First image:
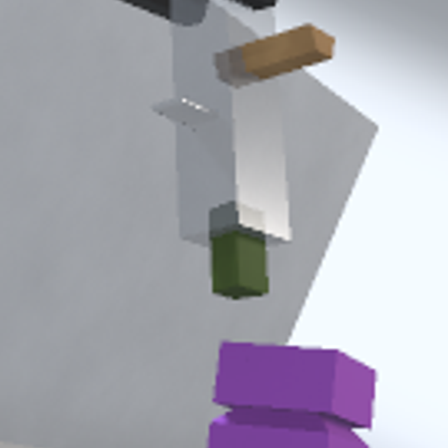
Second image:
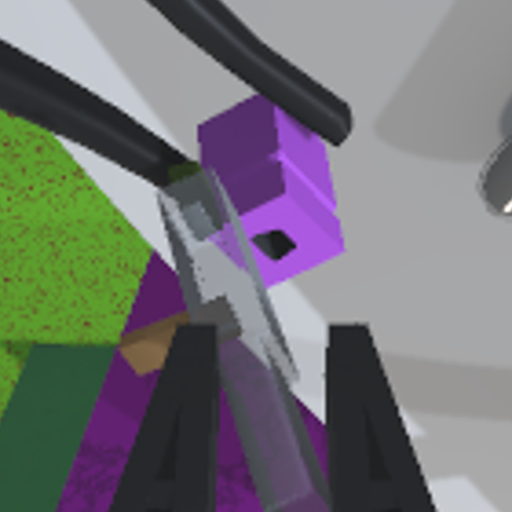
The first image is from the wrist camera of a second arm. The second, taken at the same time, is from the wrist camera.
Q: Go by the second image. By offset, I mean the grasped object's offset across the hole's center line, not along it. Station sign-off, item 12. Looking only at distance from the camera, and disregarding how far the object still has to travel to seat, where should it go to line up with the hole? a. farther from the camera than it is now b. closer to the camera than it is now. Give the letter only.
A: a
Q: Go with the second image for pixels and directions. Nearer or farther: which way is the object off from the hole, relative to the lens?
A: Nearer
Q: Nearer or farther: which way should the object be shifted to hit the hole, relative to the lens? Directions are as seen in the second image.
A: Farther
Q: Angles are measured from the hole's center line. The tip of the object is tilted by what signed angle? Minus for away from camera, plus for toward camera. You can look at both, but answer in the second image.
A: -5°
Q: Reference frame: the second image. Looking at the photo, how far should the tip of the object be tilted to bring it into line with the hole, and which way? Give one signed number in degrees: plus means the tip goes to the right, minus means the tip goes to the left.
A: 10°
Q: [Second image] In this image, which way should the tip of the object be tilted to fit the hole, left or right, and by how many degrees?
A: Right, 10 degrees
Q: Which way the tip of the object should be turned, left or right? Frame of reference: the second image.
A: It should be turned to the right.
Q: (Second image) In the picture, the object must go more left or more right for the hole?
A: More right
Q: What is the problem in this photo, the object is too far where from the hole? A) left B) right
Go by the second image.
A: A
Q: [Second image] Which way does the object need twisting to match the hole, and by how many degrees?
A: Counterclockwise, 14°
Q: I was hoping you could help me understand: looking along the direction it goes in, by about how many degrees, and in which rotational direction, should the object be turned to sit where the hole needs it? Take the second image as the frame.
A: 14° counterclockwise
